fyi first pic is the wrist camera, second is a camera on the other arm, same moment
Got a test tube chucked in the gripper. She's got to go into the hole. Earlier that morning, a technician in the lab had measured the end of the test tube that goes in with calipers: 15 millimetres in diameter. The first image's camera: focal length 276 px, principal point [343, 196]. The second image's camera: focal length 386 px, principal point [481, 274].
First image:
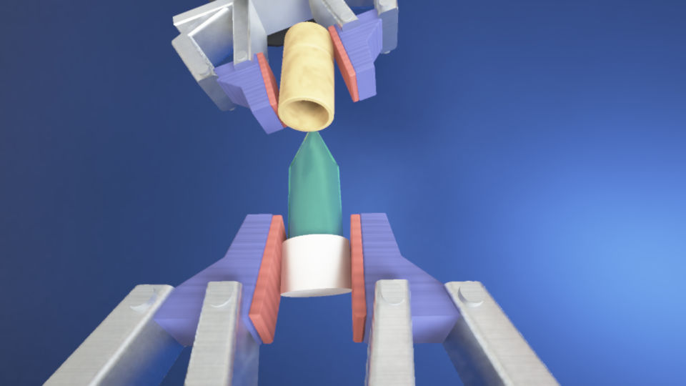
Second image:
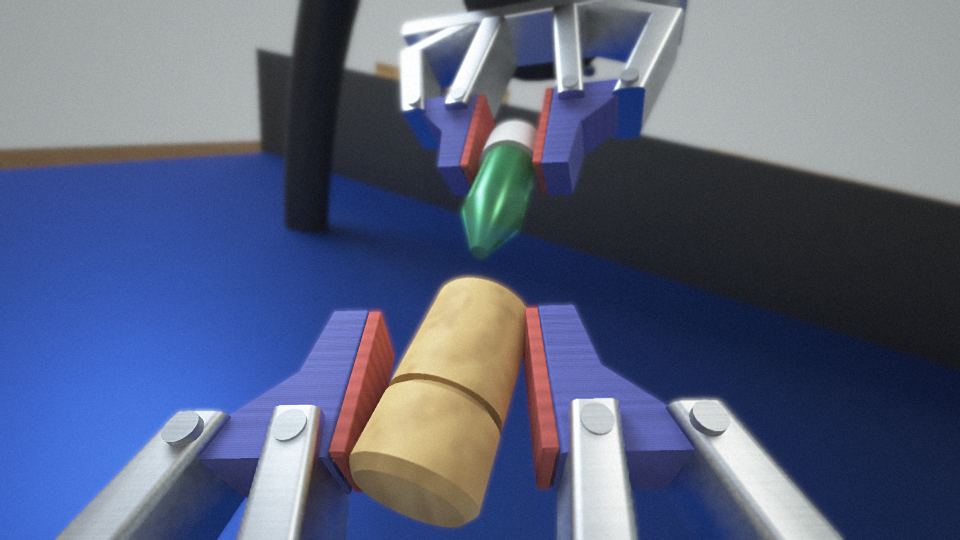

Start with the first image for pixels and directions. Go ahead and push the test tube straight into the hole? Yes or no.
No. Tilt the test tube's tail end 3° to the left and 4° away from the viewer, pivoting on its tip. Move the test tube 3 mm to the left and 7 mm away from the viewer. Then slide it straight in.
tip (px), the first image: [313, 134]
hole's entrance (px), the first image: [306, 116]
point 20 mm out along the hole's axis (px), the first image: [303, 165]
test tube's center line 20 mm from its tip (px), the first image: [314, 189]
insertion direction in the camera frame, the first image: [-0.01, -0.93, 0.36]
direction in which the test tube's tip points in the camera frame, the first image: [-0.07, -0.91, 0.42]
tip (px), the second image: [479, 252]
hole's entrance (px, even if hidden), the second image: [483, 313]
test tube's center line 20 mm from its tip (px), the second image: [497, 202]
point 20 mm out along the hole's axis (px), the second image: [507, 254]
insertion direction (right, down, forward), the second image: [-0.29, 0.64, -0.71]
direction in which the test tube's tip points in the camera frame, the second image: [-0.23, 0.69, -0.69]
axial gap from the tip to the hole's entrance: 12 mm
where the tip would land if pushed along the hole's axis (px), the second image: [461, 289]
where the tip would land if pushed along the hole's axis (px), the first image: [314, 104]
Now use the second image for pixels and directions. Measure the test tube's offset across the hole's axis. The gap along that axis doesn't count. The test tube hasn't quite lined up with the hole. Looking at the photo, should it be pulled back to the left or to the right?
It should be pulled back to the right.
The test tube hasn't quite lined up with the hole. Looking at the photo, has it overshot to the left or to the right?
It has overshot to the left.
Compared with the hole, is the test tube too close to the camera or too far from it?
Too close
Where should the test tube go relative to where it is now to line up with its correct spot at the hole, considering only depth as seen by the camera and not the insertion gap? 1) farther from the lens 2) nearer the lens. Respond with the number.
1
